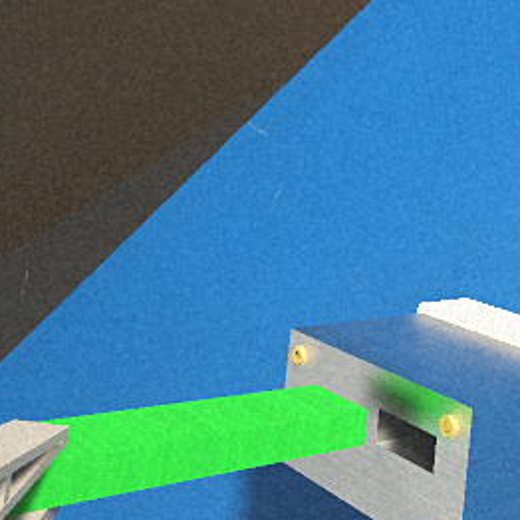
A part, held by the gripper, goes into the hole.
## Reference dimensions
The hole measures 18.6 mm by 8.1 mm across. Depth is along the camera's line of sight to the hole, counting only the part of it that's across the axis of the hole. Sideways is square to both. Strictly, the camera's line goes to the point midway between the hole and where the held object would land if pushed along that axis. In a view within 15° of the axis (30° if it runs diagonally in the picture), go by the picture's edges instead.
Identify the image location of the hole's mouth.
(405, 440)

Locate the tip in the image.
(341, 413)

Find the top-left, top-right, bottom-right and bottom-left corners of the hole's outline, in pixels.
(379, 408), (436, 436), (433, 474), (375, 443)

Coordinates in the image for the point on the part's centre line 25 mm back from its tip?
(253, 428)

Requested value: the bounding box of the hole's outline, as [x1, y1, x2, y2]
[375, 408, 436, 474]

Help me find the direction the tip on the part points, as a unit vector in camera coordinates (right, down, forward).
[0.74, 0.15, 0.65]

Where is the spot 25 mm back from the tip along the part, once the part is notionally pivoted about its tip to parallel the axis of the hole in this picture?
(252, 431)

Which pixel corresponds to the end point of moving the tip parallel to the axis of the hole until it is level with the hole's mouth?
(368, 408)

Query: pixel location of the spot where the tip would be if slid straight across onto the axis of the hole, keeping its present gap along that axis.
(377, 446)

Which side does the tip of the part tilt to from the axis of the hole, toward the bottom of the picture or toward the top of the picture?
down

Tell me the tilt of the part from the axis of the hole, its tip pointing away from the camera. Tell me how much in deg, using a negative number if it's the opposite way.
1

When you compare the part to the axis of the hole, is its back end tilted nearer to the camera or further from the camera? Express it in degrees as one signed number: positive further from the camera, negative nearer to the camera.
-1

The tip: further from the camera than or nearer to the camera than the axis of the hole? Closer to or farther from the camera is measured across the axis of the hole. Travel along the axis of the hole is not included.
further

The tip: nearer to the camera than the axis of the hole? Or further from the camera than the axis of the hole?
further

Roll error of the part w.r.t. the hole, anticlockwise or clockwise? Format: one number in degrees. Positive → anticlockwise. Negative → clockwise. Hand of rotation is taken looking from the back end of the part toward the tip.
0

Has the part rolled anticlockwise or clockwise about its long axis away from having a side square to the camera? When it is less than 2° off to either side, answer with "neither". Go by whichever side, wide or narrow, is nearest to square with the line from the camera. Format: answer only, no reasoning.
clockwise

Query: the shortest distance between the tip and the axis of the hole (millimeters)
13
